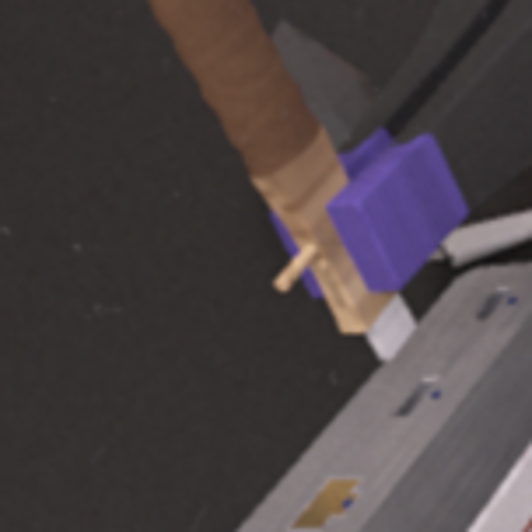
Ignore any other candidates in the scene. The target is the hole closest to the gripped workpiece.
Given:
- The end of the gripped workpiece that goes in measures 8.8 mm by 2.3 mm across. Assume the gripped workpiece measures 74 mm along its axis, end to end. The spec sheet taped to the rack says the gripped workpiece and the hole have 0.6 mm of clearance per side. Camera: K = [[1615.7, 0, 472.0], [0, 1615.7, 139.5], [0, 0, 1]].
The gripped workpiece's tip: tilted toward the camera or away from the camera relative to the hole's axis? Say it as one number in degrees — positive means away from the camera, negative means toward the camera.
+3
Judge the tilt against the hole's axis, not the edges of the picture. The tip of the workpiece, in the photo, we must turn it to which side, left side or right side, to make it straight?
left
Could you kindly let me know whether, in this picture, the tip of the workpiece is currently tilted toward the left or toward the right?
The tip is tilted toward the right.
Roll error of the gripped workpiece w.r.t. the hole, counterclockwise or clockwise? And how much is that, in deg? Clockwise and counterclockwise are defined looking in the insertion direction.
Hard to tell from this view: somewhere between 19° clockwise and 13° counterclockwise. A closer look or another angle would help.
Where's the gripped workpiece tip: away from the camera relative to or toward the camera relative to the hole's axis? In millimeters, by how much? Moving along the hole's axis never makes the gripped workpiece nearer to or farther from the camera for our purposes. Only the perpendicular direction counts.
toward, 1.6 mm
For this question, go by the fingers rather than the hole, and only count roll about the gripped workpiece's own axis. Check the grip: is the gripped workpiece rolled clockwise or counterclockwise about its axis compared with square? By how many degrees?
Hard to tell from this view: somewhere between 18° clockwise and 15° counterclockwise. I'd look again from closer, or from another side.
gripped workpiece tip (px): (399, 342)
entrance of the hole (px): (414, 396)
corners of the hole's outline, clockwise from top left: (421, 379), (436, 378), (407, 414), (391, 414)
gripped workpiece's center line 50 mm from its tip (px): (258, 101)
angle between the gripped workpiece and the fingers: 94°
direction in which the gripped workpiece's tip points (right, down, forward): [0.43, 0.81, 0.39]
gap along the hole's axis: 11.2 mm
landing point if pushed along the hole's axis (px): (425, 395)
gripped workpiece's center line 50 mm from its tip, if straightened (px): (270, 89)
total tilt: 4°
